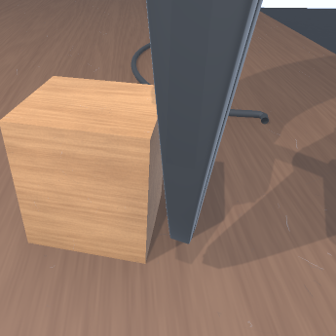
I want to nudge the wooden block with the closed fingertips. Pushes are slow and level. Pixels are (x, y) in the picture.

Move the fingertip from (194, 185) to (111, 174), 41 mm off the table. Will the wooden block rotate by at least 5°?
Yes
